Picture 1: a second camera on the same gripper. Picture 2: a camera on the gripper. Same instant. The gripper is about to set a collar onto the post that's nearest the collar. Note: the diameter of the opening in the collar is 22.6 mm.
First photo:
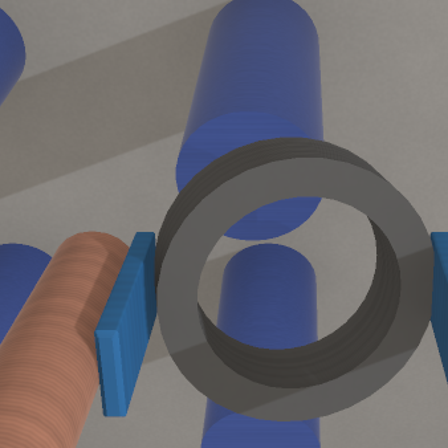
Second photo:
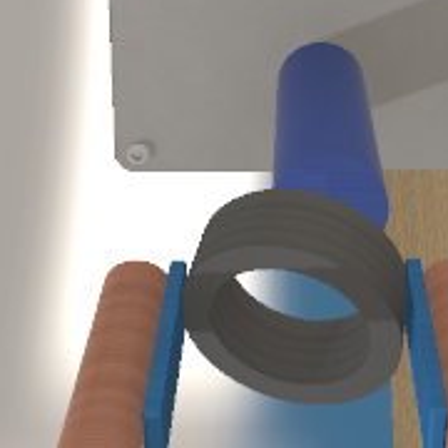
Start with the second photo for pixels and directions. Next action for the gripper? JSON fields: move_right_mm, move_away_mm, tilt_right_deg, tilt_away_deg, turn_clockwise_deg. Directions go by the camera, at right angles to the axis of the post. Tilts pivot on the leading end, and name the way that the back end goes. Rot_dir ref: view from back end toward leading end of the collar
{"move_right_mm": 4.8, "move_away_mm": 2.2, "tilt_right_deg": 12, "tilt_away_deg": -14, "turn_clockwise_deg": 0}
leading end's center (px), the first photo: (285, 263)
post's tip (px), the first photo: (250, 178)
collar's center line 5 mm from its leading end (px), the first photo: (293, 279)
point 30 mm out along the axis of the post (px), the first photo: (236, 323)
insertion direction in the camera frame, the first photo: [0.00, -0.54, 0.84]
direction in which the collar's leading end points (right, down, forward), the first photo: [-0.20, -0.31, 0.93]
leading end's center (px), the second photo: (302, 266)
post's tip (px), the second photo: (329, 209)
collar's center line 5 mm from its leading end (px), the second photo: (295, 297)
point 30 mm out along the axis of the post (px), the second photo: (340, 350)
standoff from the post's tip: 17 mm
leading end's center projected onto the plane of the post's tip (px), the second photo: (301, 199)
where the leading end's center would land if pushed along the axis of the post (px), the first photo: (287, 191)
